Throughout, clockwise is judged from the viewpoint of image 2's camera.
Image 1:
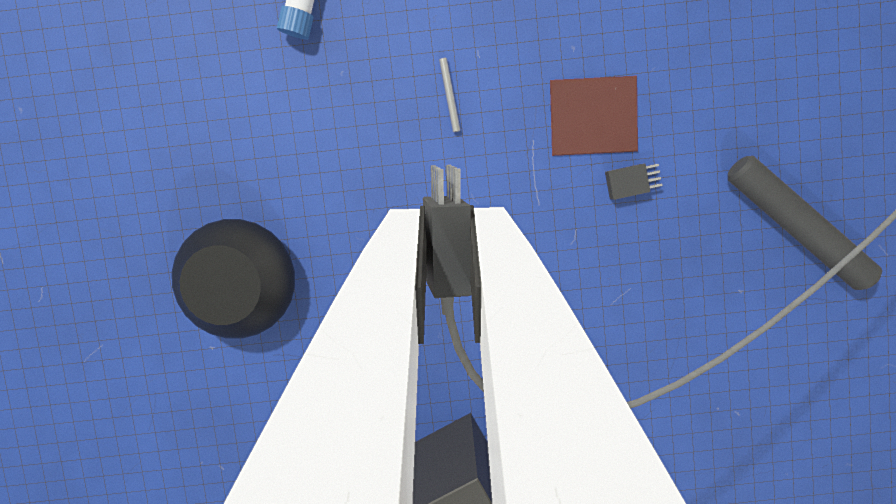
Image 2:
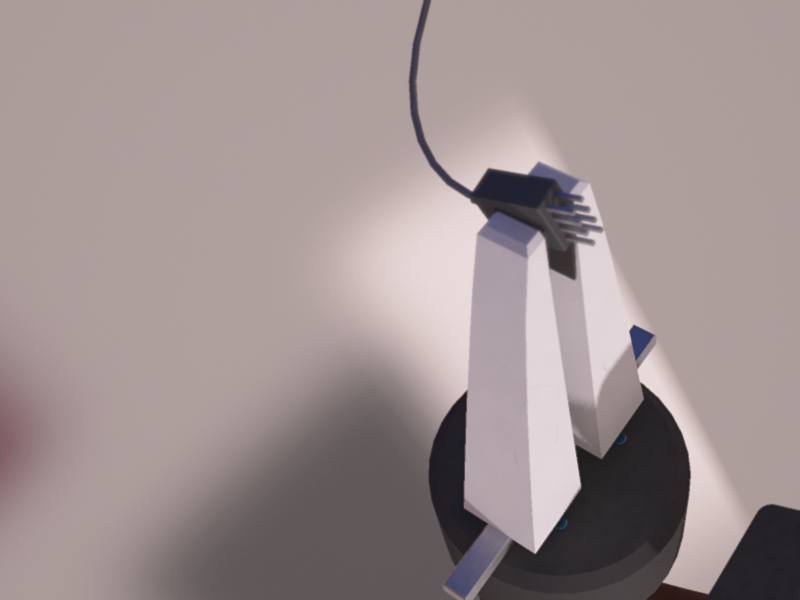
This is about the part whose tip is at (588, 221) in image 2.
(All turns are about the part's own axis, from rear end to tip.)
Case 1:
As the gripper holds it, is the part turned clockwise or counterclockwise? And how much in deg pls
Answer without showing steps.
counterclockwise, 9°
